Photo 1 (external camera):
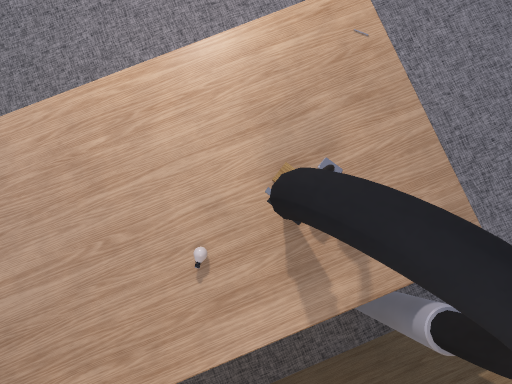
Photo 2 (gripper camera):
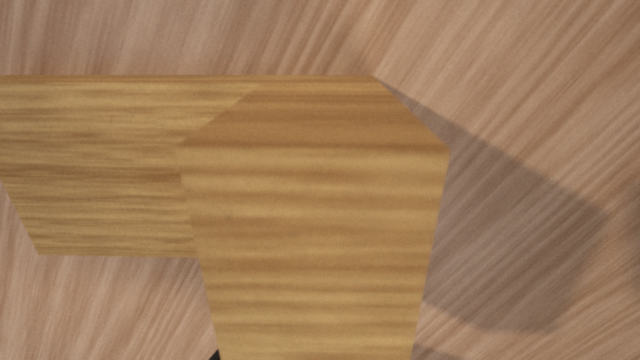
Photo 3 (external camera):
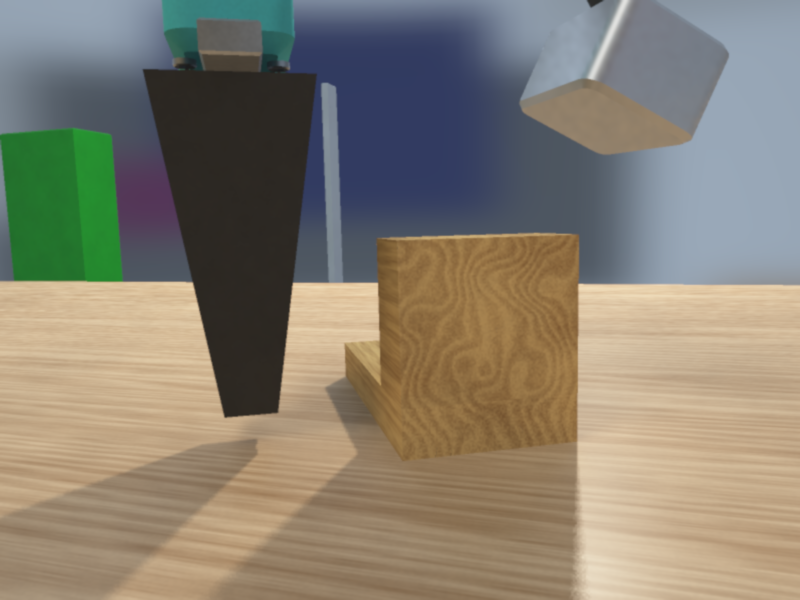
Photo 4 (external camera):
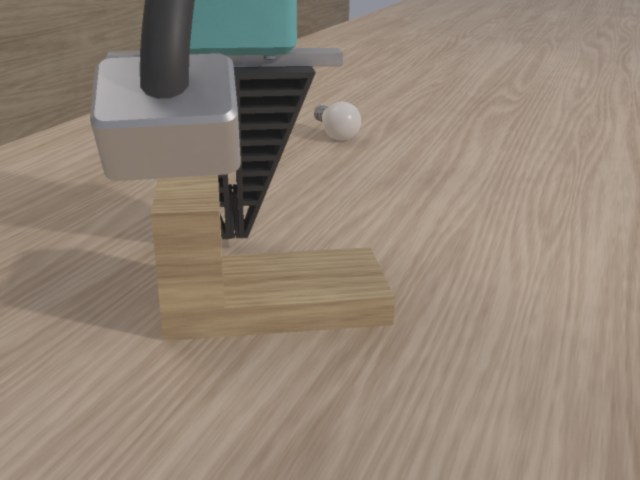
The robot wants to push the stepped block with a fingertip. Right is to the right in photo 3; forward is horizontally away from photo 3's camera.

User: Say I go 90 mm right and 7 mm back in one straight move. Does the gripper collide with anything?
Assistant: Yes
